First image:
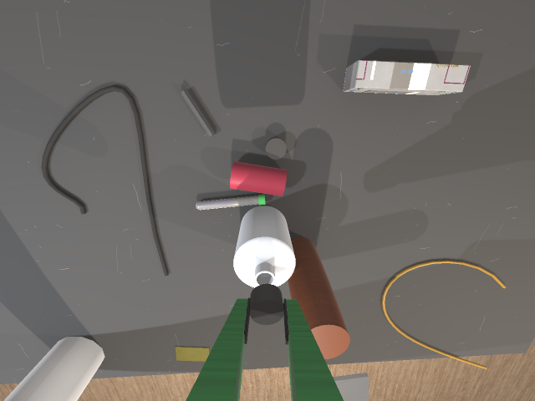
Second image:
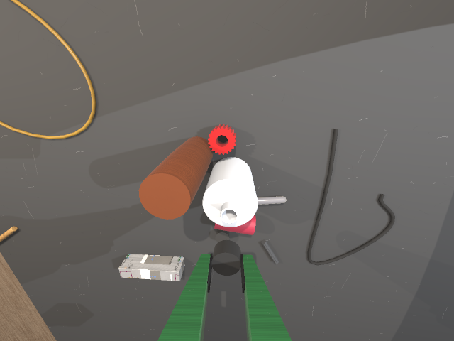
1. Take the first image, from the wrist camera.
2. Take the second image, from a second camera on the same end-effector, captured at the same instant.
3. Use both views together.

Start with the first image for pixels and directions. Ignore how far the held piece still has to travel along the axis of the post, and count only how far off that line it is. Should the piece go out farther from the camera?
Yes
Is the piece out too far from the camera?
No
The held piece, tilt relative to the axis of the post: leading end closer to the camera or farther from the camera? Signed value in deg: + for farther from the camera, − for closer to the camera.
-2
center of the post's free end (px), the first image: (264, 279)
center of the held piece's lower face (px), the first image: (266, 295)
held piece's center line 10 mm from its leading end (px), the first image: (266, 309)
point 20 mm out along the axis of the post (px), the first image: (265, 300)
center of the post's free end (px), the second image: (229, 216)
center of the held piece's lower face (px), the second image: (227, 250)
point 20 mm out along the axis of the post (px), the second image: (228, 232)
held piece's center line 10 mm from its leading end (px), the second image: (226, 261)
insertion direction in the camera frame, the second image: [0.04, -0.36, 0.93]
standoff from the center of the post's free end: 27.0 mm
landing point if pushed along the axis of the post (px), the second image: (228, 226)
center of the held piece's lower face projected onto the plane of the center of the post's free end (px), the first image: (265, 267)
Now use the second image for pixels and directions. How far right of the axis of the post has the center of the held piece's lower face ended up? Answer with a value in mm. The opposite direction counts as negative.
0.0
